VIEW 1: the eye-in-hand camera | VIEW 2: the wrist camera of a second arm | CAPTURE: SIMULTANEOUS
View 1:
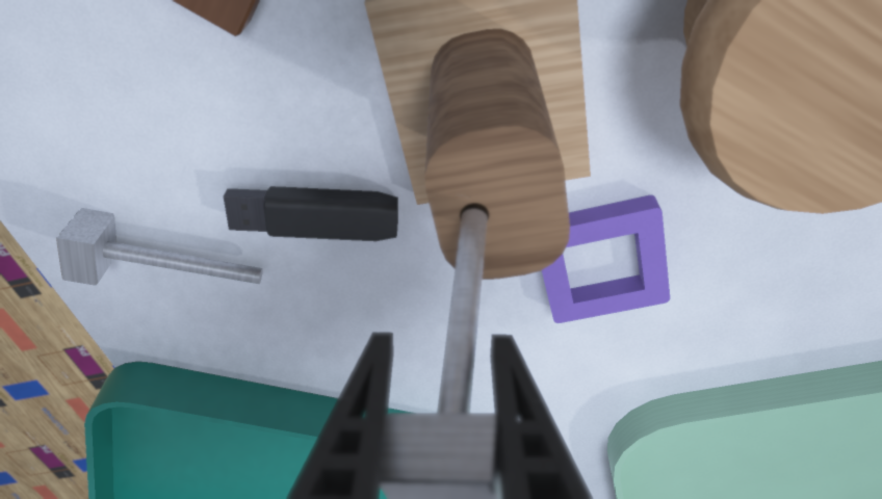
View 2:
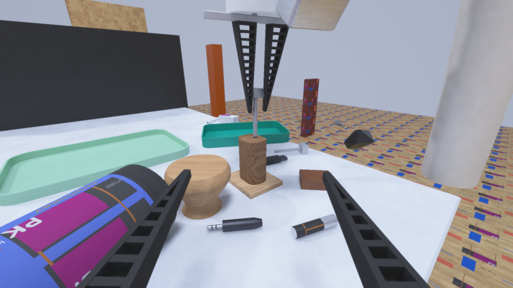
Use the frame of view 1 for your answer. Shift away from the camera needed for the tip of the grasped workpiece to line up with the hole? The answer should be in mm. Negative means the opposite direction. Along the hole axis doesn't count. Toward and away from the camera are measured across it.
0

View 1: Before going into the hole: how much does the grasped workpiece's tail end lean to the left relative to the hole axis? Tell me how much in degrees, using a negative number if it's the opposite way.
6.6

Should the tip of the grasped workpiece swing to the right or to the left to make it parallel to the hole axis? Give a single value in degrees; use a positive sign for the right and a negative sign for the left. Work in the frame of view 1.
-6.6

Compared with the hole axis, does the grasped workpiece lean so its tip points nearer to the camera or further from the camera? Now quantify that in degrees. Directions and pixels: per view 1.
Nearer, 11.1 degrees

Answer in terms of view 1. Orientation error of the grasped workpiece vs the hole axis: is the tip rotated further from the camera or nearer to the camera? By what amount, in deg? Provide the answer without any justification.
Nearer, 11.1 degrees
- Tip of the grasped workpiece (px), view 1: (474, 218)
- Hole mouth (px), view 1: (474, 215)
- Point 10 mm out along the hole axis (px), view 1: (476, 245)
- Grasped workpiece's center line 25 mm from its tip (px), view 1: (463, 322)
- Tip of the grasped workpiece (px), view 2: (255, 136)
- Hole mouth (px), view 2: (255, 137)
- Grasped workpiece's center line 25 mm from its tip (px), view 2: (255, 115)
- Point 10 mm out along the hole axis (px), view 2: (255, 129)
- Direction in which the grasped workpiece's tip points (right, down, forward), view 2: [0.01, 0.99, 0.13]
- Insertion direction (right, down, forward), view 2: [0.01, 0.94, 0.35]
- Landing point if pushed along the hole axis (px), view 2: (255, 137)
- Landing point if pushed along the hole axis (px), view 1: (474, 216)
